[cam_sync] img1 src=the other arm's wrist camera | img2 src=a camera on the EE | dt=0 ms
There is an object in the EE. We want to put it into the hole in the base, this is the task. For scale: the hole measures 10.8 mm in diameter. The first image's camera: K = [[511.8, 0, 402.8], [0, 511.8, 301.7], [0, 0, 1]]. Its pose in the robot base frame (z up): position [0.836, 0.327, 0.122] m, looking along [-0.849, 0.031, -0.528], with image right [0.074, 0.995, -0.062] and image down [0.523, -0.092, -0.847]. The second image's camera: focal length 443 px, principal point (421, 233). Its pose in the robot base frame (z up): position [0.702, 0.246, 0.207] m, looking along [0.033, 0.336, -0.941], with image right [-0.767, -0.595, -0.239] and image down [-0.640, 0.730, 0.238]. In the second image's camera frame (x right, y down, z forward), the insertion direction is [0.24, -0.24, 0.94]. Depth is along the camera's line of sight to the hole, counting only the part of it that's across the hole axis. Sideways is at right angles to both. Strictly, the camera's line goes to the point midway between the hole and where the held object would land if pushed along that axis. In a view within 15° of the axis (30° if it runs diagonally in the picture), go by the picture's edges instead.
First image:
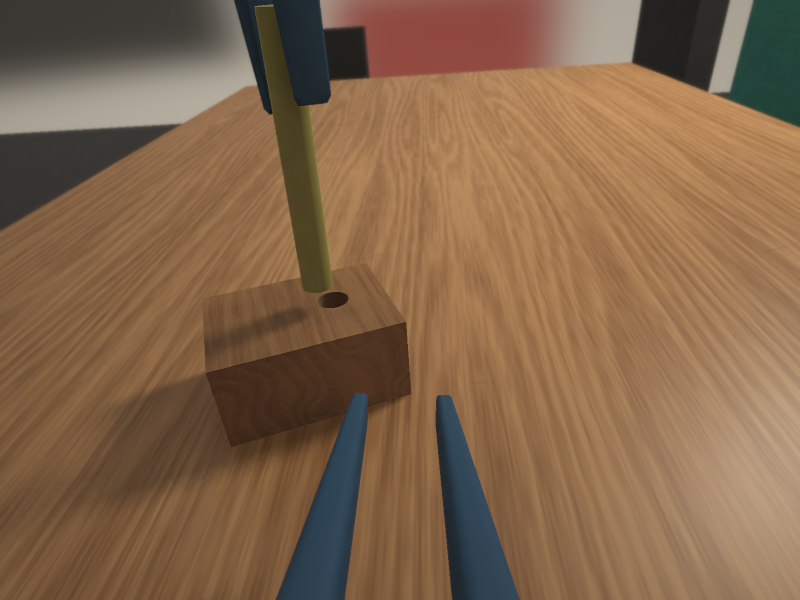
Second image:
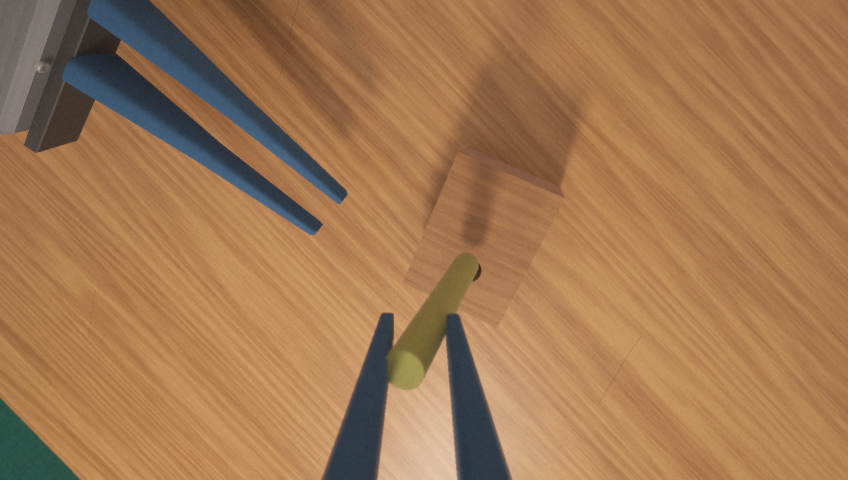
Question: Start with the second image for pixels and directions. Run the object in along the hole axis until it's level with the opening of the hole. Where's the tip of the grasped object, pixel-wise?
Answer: (468, 258)

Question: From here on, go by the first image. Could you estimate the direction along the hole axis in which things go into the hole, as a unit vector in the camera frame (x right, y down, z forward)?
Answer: [0.06, 0.85, 0.53]

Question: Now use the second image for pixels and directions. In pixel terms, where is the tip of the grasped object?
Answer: (466, 264)

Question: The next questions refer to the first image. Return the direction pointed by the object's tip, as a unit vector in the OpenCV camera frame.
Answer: [0.04, 0.83, 0.55]

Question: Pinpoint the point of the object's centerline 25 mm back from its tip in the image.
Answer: (307, 215)

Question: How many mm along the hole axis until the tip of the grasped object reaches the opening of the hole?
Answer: 8.1 mm

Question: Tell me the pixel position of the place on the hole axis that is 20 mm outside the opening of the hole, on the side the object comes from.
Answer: (324, 247)

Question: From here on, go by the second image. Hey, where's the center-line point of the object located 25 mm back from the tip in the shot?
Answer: (453, 286)

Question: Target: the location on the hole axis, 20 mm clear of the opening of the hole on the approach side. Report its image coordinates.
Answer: (461, 286)

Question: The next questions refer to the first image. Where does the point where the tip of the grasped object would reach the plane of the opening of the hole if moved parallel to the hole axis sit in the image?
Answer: (321, 305)

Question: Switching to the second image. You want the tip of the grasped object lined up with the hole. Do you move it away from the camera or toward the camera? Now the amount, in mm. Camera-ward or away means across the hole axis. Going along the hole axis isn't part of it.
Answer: 4.6 mm away

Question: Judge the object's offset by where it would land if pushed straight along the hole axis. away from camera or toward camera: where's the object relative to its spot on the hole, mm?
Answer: toward camera, 4.6 mm

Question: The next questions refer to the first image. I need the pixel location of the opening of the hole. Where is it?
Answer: (333, 299)

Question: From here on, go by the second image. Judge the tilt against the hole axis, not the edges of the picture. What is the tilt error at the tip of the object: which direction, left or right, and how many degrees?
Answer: Right, 2°

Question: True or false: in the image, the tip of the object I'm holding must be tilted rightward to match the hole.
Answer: False

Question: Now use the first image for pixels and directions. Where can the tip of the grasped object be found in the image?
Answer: (317, 285)

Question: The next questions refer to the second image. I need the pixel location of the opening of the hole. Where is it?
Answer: (468, 269)

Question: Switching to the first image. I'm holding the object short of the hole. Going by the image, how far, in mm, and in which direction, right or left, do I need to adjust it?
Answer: 4.3 mm, right
